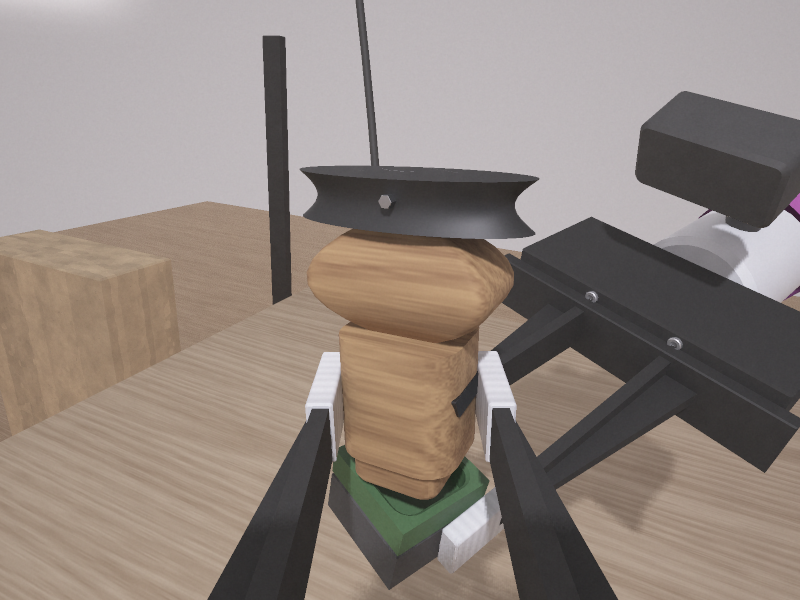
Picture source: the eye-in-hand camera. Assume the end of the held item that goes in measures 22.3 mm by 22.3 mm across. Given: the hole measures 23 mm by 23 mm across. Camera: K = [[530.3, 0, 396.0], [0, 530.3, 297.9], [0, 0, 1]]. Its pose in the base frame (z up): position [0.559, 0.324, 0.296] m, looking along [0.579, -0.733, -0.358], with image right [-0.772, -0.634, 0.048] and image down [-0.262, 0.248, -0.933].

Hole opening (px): (412, 464)
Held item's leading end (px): (410, 463)
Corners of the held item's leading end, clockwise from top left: (392, 431), (464, 452), (432, 503), (352, 476)
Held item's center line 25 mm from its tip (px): (409, 376)
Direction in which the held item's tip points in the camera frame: [0.01, 0.94, 0.35]
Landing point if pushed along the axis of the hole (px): (408, 472)

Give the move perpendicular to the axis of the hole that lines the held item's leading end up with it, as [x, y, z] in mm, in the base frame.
[1.0, -2.8, 0.4]

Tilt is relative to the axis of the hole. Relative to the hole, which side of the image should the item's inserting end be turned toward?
Left

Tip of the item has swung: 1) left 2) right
2

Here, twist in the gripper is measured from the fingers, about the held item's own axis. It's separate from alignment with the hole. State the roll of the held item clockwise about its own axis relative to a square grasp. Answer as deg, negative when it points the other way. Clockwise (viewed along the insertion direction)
26

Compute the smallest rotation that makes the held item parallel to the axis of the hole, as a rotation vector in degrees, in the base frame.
[-3, -15, 1]

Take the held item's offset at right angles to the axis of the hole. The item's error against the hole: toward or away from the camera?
Toward

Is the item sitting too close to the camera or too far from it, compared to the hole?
Too close

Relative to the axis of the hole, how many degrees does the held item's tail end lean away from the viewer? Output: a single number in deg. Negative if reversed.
9

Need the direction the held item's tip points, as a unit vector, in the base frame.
[-0.06, -0.03, -1.00]

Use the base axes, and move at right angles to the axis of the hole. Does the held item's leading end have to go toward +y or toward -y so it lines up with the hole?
-y

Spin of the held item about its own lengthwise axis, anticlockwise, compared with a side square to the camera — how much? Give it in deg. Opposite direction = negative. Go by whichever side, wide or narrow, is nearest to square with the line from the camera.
-26

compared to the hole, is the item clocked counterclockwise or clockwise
counterclockwise

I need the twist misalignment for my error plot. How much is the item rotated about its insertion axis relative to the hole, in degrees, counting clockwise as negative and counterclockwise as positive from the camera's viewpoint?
24°

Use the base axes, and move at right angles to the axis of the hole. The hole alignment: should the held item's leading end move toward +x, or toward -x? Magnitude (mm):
1.0 mm +x
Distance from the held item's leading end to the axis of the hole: 3.0 mm
